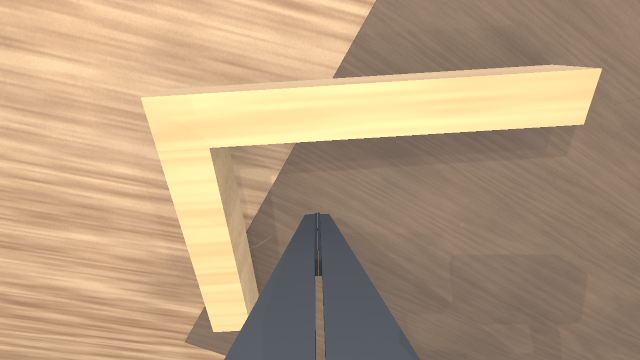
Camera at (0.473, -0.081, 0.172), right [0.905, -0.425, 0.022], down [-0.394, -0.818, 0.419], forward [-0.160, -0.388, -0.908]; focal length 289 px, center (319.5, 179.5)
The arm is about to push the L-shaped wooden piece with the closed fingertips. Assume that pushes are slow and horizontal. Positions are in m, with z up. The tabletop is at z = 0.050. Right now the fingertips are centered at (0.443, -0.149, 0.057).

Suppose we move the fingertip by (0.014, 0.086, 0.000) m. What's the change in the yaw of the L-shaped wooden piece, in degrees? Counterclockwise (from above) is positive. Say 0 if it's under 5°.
0
